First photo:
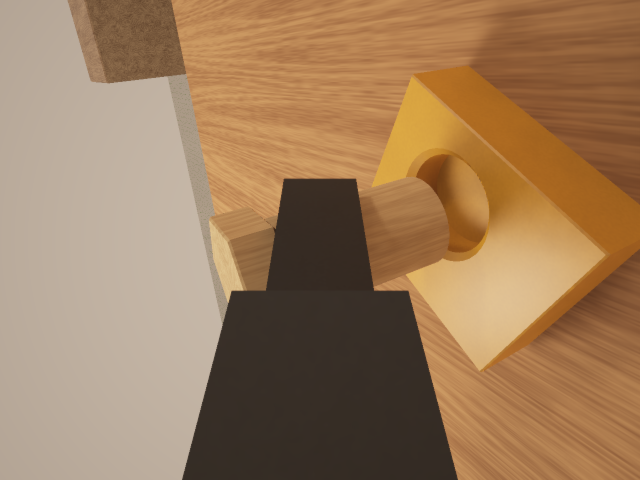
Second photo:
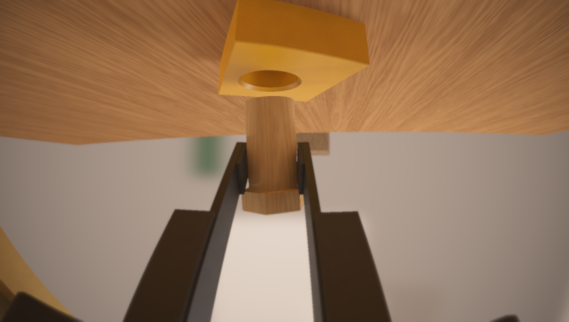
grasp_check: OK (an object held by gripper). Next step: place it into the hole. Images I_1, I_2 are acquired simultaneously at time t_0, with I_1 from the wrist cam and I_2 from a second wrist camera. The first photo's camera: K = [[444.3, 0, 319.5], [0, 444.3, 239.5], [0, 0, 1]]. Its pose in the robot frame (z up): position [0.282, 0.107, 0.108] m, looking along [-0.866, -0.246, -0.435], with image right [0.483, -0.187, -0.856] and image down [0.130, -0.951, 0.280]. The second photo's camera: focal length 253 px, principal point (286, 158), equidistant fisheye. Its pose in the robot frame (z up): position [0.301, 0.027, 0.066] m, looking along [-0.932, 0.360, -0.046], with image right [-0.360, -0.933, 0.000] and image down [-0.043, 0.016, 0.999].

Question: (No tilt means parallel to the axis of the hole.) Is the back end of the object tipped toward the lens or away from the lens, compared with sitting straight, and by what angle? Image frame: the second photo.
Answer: Away from the lens, 4°
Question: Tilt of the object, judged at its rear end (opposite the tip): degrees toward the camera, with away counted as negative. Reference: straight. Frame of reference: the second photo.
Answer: -4°
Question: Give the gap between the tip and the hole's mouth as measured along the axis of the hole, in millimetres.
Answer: 10.9
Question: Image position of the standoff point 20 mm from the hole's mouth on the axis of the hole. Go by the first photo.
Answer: (385, 225)
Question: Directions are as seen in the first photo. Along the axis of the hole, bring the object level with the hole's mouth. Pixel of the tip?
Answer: (448, 210)
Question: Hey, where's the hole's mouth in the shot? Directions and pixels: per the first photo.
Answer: (442, 206)
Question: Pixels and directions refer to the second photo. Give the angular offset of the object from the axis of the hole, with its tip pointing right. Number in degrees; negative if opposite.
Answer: -3
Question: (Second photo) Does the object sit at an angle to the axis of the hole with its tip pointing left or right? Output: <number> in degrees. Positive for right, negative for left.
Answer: -3
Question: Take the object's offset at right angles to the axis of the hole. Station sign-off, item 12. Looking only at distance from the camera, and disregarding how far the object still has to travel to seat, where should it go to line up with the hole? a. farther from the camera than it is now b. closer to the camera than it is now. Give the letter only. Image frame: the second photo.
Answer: a
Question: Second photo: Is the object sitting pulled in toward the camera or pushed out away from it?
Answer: Pulled in toward the camera, 2.4 mm.
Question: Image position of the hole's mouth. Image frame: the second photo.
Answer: (269, 82)
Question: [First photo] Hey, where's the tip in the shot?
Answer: (418, 220)
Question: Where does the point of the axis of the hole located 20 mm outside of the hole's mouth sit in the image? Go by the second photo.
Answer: (269, 120)
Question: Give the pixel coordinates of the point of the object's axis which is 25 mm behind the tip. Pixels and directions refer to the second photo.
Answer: (271, 152)
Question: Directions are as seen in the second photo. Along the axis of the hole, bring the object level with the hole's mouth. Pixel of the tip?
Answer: (269, 80)
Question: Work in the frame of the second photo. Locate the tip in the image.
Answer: (269, 101)
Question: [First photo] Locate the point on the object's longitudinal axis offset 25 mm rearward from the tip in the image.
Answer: (336, 248)
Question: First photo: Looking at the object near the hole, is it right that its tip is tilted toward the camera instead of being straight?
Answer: Yes
